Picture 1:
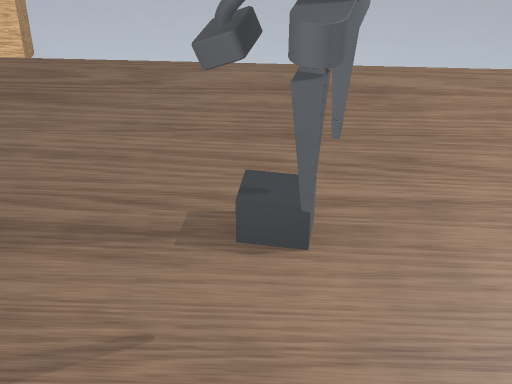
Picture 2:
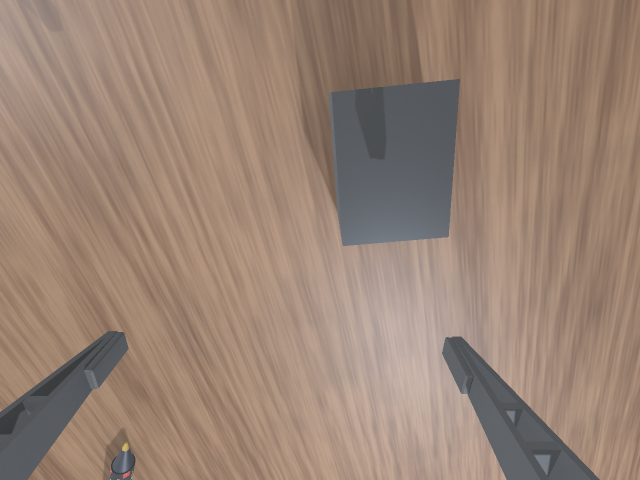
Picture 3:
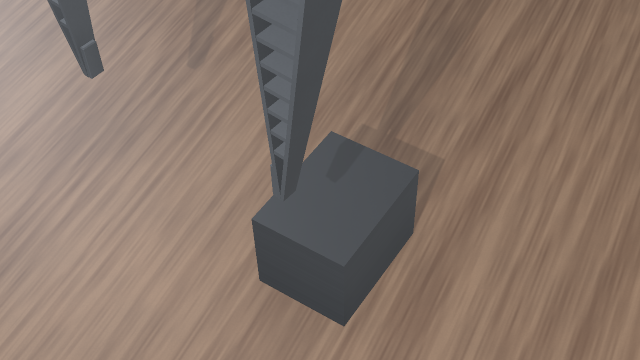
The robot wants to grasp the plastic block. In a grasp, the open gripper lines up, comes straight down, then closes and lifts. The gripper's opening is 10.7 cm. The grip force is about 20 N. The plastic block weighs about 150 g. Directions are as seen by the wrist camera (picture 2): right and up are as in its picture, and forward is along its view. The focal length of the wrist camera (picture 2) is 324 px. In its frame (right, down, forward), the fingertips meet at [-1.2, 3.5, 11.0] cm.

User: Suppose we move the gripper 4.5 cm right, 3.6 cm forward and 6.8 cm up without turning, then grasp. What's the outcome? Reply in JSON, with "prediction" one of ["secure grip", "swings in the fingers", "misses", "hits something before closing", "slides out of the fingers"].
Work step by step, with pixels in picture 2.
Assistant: Open fingertips: [275, 162] and [513, 167]
Their height above the table: 4.2 cm
Way in: clear.
The fingers overlap it by 0.7 cm from their tips.
Width at the pads: 5.0 cm
Once gripped, the pads press on it about 5° from head-on.
Weight: about 150 g
Center of mass: [385, 161], 0.2 cm horizontally from the middle of where it's gripped
The pads can hold that.
Answer: {"prediction": "secure grip"}

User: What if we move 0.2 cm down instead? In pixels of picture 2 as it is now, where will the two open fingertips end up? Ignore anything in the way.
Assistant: [127, 344] and [443, 349]

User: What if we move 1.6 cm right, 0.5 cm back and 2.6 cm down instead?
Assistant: [168, 425] and [497, 430]
